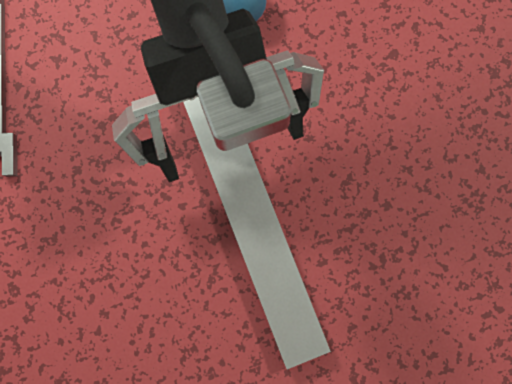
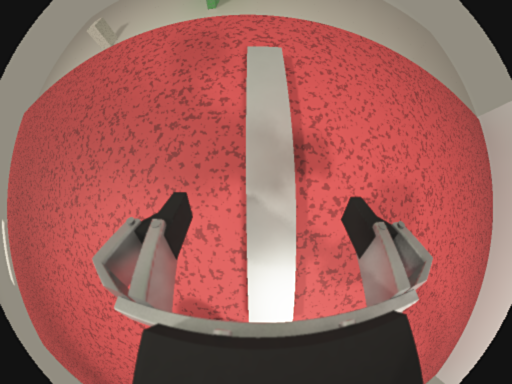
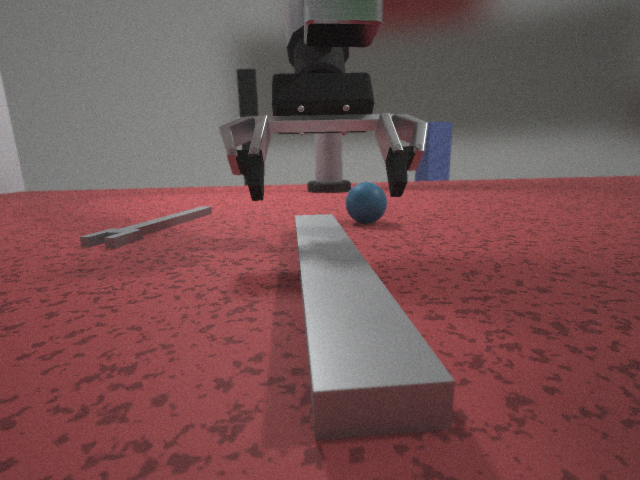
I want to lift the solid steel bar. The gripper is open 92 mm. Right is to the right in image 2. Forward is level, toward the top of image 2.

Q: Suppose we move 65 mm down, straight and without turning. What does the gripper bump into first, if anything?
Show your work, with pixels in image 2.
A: Path of the gripper's tip: [271, 208] to [263, 207]
Height above the table: 49 mm to -16 mm
After 44 mm, a finger hits the table at [324, 216].
Answer: The table
